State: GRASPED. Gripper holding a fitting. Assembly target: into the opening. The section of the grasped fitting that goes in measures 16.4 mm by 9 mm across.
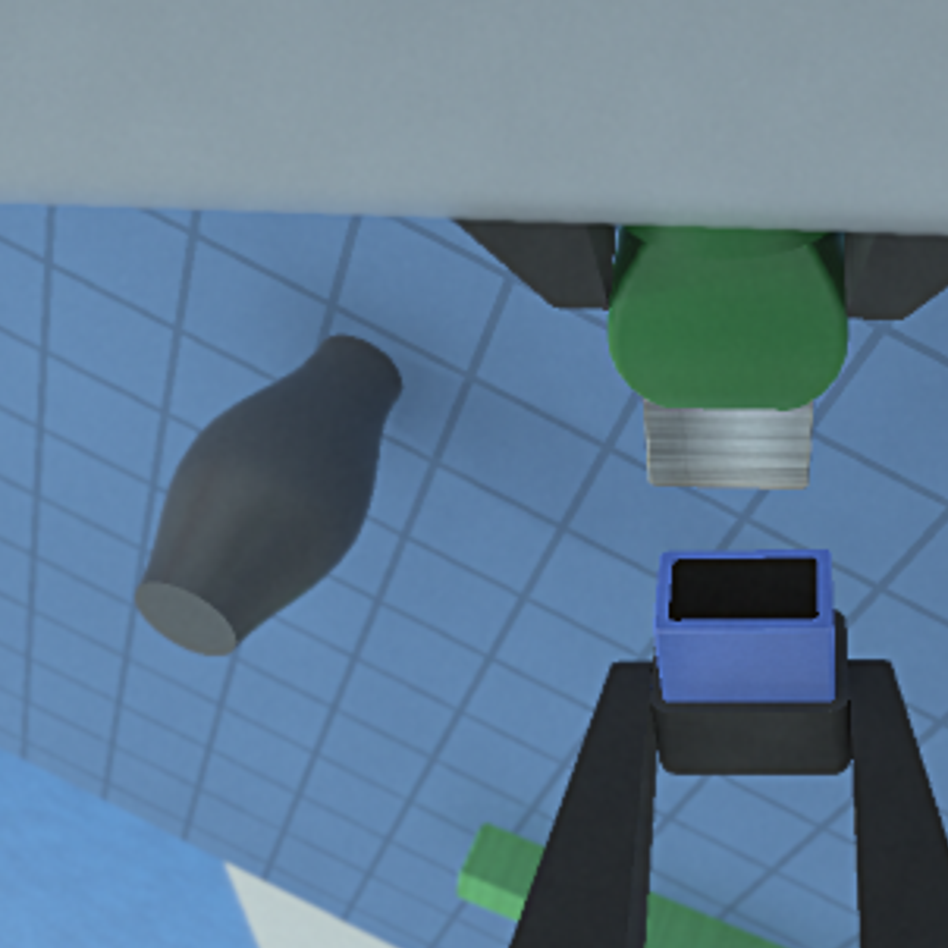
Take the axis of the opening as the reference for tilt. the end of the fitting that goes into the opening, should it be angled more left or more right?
right
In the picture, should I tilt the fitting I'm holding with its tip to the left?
No
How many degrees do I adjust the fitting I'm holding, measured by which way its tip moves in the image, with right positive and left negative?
3.2°
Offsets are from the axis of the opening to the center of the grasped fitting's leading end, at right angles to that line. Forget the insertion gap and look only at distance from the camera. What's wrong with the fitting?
Too close to the camera.
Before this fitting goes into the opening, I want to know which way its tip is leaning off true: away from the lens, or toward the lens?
Away from the lens
